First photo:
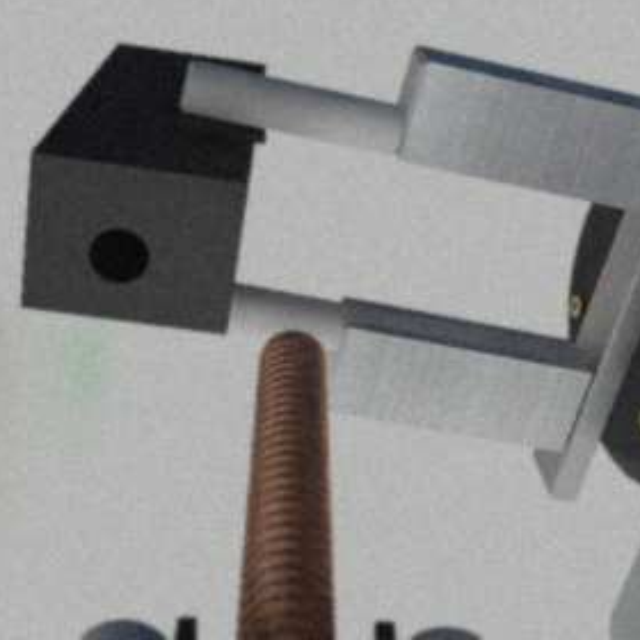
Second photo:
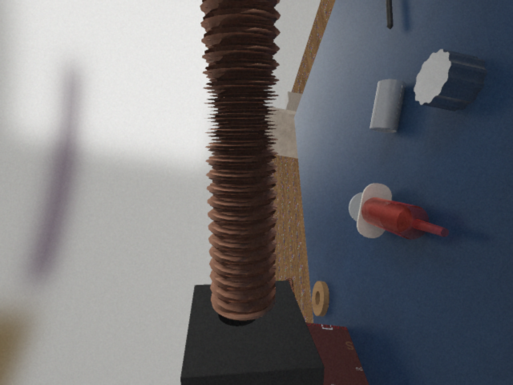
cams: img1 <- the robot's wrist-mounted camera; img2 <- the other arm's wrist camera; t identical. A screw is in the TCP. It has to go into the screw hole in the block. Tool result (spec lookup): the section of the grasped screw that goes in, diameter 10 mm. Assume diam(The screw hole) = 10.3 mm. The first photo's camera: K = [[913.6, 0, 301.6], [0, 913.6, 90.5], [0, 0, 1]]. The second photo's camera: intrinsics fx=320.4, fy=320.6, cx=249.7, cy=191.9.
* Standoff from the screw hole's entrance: 22.0 mm
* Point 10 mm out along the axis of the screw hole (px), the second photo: (237, 278)
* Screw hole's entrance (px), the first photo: (119, 256)
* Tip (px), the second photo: (243, 302)
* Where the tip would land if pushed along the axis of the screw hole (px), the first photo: (294, 283)
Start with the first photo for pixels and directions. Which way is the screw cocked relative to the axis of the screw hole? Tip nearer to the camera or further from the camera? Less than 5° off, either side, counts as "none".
none
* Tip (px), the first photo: (292, 357)
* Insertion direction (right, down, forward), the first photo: [0.00, -0.30, 0.96]
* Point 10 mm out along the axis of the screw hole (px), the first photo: (106, 285)
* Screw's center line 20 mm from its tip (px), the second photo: (242, 172)
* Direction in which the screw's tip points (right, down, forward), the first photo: [0.00, -0.30, 0.96]
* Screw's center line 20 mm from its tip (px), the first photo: (290, 449)
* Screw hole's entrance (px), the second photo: (238, 313)
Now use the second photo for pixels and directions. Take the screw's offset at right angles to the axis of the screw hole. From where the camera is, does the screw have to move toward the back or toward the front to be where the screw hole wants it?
back
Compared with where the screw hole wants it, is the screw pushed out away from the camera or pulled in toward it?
Pulled in
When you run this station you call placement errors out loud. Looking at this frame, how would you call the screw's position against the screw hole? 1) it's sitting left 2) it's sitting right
2
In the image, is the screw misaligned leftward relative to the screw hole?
No
